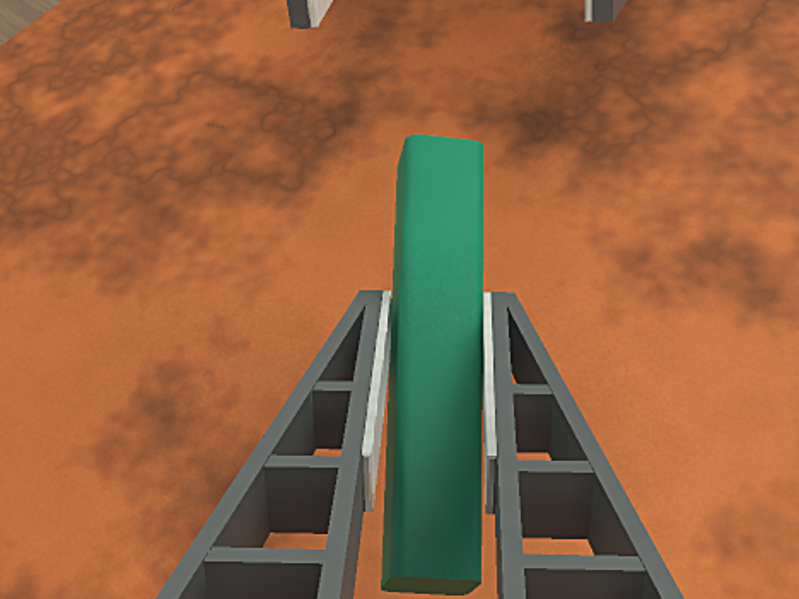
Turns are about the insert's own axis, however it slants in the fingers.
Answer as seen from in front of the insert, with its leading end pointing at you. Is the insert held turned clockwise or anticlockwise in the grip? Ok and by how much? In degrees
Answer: Anticlockwise, 11°
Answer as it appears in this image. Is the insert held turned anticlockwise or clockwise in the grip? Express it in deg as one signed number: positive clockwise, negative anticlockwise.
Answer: +11
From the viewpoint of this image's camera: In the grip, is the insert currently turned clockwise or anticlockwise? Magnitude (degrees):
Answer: Clockwise, 11°
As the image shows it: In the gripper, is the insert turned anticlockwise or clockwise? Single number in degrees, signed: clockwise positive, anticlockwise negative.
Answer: +11
